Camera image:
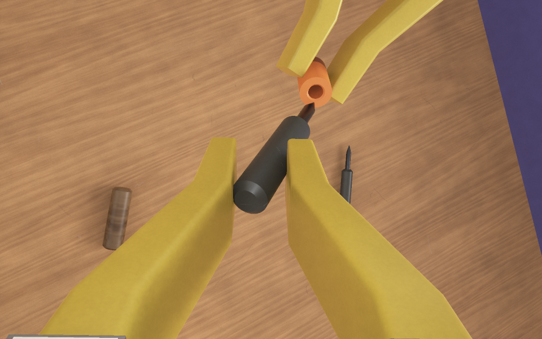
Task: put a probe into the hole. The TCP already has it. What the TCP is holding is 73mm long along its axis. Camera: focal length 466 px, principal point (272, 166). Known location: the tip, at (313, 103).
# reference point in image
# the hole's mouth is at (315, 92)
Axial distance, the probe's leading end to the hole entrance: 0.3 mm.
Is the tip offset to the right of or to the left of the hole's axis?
Left

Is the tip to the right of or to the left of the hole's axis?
Left

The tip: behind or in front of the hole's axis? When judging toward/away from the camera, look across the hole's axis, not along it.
Behind

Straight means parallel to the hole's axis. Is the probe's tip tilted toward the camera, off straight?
No.

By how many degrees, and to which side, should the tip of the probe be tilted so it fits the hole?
19° to the left

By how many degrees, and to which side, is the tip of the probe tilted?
19° to the right

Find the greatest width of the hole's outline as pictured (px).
15 px

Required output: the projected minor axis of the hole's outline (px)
14 px

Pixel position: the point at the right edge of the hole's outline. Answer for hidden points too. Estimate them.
(323, 90)

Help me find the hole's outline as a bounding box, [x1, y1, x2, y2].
[308, 85, 323, 99]

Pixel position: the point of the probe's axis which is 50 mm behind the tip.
(273, 161)

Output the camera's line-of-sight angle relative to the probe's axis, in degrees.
27°

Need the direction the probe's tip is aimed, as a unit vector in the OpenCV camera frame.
[0.33, -0.49, 0.81]

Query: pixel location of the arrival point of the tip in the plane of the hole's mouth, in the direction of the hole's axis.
(313, 102)
